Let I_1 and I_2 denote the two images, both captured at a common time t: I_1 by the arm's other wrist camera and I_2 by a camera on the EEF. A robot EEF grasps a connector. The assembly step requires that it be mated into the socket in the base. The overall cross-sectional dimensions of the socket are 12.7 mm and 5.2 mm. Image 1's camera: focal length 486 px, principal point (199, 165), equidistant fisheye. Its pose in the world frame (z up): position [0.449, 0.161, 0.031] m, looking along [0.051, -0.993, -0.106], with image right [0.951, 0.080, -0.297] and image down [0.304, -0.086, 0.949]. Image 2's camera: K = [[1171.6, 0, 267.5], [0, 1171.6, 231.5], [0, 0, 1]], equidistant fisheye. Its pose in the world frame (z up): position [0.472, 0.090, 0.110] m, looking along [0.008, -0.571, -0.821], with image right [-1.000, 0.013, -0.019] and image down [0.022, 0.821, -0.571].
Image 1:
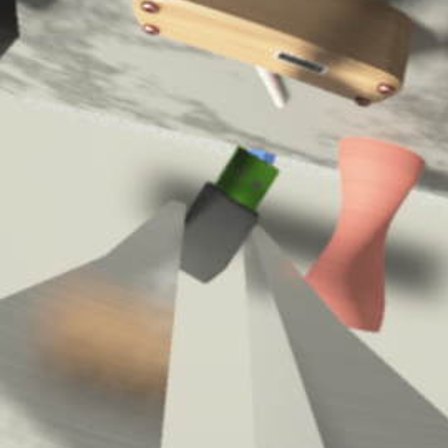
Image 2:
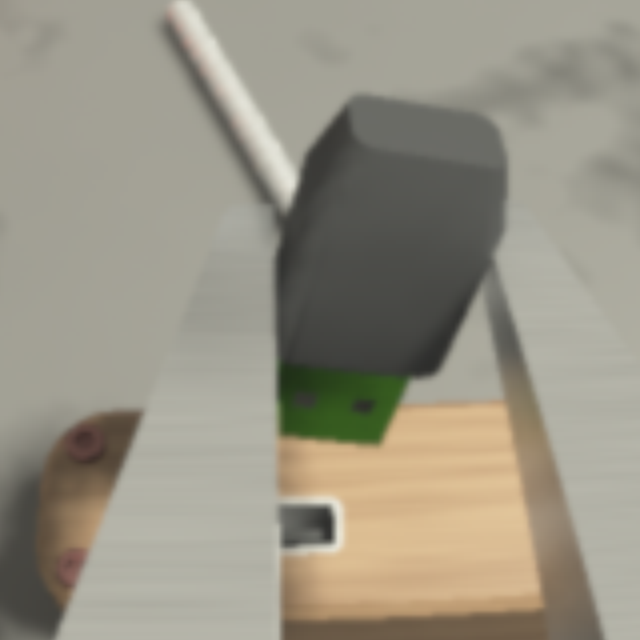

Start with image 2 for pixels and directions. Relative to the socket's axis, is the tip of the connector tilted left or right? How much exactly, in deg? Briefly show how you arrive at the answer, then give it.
Tip at (316, 424)
30 mm back along its center line: (411, 175)
If it were straight, that would be at (323, 242)
The difference has a component of 92.4 px right
At about 13.55 px/mm, that's 92.4 / 13.55 = 6.8 mm
Its tail end leans asin(6.8 / 30) = 13° that way, so its tip points left
Answer: 13° left

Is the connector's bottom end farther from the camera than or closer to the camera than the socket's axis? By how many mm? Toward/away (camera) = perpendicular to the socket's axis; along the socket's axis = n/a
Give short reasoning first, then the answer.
Image 2: tip at (316, 424), socket at (279, 526)
Image 1: tip at (259, 157), socket at (301, 62)
Let g be the gap along the axis, d the offset away from image 2's camera, and s the offset to the right in image 2
s ≈ 3.8 mm
In image 2 it looks 9.4 mm out along the axis: 0.35 g + 0.94 d - 0.04 s = 9.4
In image 1 it looks 25.2 mm out along the axis: 0.93 g + 0.35 d - 0.08 s = 25.2
Solving: g = 27.4 mm, d = -0.1 mm
Answer: 0.1 mm closer

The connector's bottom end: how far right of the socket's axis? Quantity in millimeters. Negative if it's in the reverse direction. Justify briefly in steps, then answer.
Tip at (316, 424), socket at (279, 526)
Gap along the axis ≈ 27.4 mm
Pushed straight in, it lands at (312, 526)
Its miss has a component of 33.1 px right
Scale that way ≈ 8.79 px/mm
Offset = 33.1 / 8.79 = 3.8 mm
Answer: 3.8

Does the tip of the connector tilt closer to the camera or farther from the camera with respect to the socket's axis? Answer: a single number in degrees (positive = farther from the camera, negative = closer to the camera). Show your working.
Tip at (316, 424)
30 mm back along its center line: (411, 175)
If it were straight, that would be at (323, 242)
The difference has a component of 81.3 px farther from the camera
At about 11.01 px/mm, that's 81.3 / 11.01 = 7.4 mm
Its tail end leans asin(7.4 / 30) = 14° that way, so its tip points closer to the camera
Answer: -14
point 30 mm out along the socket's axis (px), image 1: (270, 172)
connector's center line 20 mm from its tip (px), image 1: (216, 224)
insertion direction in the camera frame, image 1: [0.30, -0.95, 0.11]
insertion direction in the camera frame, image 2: [0.02, 0.57, 0.82]
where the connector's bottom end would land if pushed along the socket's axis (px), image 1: (287, 57)
